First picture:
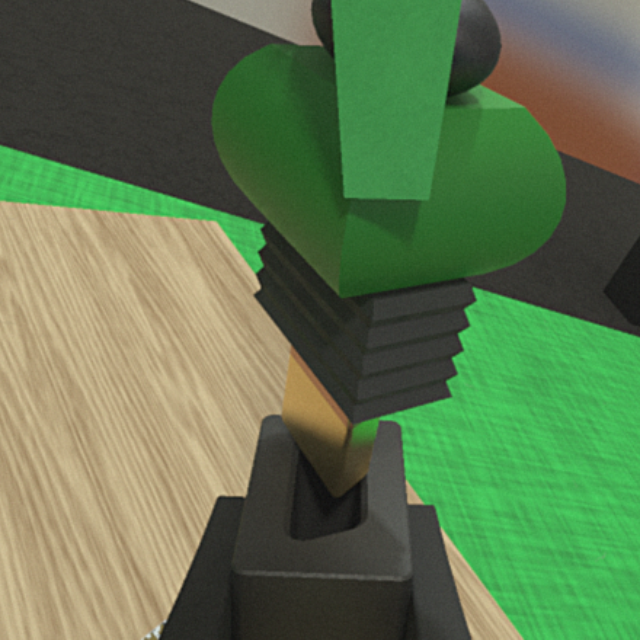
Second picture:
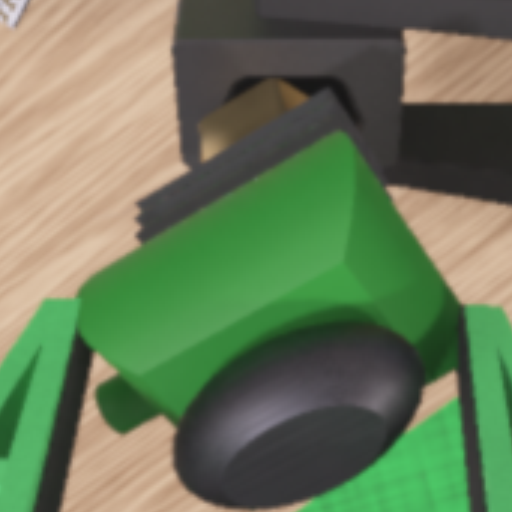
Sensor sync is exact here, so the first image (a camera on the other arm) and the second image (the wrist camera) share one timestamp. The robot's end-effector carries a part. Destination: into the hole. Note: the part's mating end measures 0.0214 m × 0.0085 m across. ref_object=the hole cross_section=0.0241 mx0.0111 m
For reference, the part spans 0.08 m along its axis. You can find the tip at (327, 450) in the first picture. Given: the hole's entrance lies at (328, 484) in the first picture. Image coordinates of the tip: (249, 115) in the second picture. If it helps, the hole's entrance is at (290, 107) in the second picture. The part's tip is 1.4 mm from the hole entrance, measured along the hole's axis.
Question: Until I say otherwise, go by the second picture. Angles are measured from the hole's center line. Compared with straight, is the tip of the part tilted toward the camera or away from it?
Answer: The tip is tilted 5° away from the camera.
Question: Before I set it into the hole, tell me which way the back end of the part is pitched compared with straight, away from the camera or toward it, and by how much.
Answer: Toward the camera by 5°
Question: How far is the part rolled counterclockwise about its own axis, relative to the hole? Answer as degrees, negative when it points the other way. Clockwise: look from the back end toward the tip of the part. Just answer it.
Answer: 31
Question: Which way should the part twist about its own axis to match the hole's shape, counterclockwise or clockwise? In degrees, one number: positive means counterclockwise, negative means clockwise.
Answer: -31
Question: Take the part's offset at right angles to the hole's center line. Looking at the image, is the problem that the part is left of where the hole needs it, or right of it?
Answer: It's left of it.
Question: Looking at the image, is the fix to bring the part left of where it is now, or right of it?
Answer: The fix is to bring it right.
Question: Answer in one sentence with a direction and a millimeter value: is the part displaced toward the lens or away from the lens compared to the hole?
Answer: It is displaced 0.7 mm away from the lens.
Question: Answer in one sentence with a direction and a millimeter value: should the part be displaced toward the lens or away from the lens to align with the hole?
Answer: It should be displaced 0.7 mm toward the lens.
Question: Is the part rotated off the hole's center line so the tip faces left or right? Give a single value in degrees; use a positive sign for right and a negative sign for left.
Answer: -6
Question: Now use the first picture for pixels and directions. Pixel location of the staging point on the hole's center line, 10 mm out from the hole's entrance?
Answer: (331, 433)
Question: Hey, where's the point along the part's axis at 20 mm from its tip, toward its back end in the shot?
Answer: (343, 356)
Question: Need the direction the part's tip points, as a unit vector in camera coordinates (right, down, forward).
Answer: [-0.16, 0.89, 0.43]
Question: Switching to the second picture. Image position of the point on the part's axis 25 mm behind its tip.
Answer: (261, 194)
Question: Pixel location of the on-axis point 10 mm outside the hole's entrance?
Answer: (290, 141)
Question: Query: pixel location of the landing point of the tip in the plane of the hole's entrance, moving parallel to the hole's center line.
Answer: (249, 110)
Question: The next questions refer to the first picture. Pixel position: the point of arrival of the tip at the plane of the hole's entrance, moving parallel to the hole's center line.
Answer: (326, 457)
